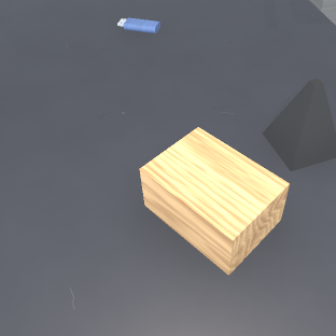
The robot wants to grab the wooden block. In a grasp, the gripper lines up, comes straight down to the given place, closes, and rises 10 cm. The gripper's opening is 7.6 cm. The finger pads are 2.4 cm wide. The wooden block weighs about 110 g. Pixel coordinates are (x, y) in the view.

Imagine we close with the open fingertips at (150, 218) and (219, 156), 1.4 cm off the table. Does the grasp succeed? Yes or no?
Yes
